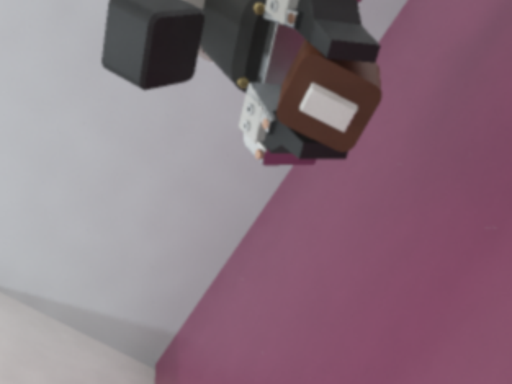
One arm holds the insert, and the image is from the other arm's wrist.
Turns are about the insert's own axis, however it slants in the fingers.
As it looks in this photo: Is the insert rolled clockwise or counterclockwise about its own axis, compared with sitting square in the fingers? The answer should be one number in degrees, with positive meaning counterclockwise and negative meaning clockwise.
-12
